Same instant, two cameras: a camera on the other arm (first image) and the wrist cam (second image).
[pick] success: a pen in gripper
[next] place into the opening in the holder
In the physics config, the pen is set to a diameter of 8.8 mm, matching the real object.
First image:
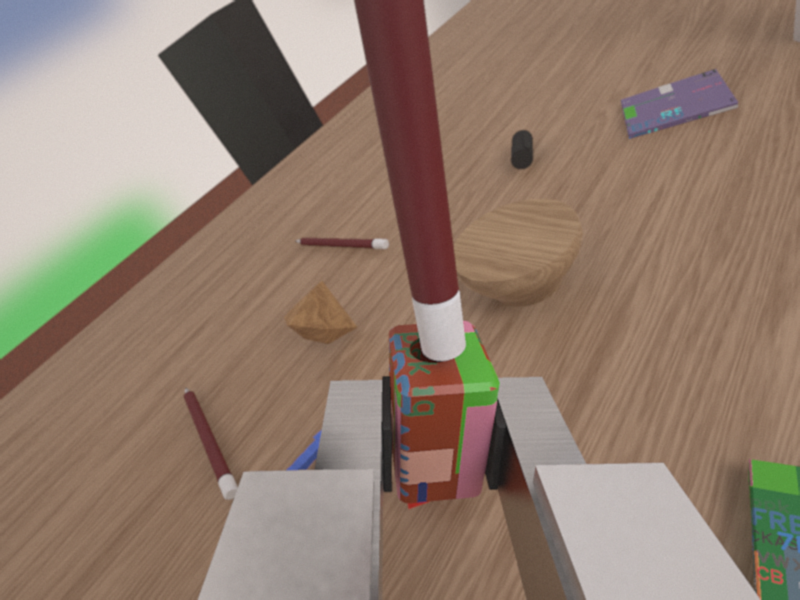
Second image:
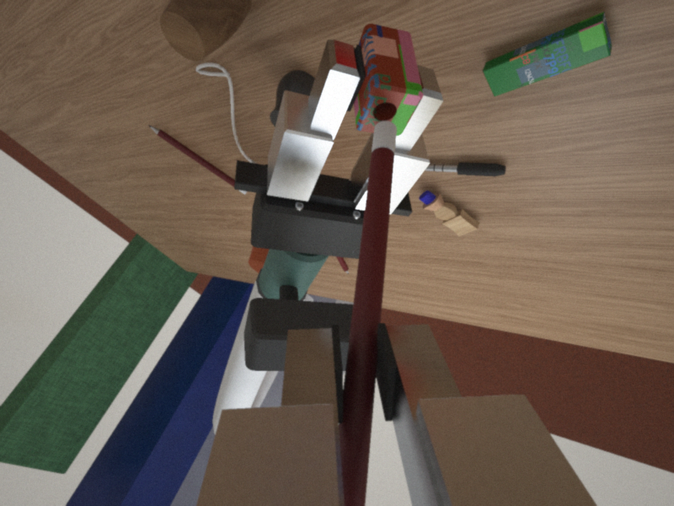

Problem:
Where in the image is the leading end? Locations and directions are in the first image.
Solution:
(444, 349)
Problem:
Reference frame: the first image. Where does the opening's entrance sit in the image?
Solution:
(431, 349)
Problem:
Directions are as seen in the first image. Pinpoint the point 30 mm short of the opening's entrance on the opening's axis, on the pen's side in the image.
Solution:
(438, 216)
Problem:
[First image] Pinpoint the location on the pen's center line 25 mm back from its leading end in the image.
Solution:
(426, 239)
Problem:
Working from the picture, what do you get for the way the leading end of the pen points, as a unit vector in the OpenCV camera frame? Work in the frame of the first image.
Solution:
[0.18, 0.81, 0.56]
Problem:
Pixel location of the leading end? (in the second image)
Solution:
(385, 127)
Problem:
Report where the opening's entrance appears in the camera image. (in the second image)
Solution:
(384, 112)
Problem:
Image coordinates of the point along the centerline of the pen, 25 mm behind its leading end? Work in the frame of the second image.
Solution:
(380, 177)
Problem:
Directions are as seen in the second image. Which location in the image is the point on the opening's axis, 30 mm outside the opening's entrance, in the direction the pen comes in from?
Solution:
(393, 174)
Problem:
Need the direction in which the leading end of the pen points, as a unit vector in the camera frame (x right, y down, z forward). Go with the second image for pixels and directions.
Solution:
[0.14, -0.89, 0.44]
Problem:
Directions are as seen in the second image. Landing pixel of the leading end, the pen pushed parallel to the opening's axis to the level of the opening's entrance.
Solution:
(384, 121)
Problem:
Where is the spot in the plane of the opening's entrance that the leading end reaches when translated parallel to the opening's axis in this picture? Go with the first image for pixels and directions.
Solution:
(443, 362)
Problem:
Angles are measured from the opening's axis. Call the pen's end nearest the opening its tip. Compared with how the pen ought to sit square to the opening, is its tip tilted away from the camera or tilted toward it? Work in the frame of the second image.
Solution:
Away from the camera
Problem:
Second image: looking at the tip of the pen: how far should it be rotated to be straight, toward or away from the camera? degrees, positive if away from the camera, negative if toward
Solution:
-3.7°
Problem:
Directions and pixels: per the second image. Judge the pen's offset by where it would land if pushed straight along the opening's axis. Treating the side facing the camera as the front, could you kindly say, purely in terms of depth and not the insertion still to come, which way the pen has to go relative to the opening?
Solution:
Toward the front
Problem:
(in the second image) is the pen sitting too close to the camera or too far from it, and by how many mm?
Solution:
too far from the camera, 5 mm
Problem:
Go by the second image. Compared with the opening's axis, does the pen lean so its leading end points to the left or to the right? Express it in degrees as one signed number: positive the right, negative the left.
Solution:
+10.0
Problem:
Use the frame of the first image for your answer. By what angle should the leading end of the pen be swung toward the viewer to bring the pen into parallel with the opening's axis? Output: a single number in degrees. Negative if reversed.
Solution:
+3.7
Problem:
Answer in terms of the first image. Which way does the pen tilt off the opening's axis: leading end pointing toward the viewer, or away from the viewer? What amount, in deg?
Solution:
3.7° away
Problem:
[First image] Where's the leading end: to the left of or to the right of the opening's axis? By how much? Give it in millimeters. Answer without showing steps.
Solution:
3 mm right
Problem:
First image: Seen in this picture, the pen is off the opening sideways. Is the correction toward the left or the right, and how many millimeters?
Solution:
Toward the left, 3 mm
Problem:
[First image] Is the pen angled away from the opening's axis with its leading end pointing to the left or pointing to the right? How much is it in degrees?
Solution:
10.0° right
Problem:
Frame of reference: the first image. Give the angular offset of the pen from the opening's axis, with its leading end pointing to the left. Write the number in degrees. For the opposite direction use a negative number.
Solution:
-10.0
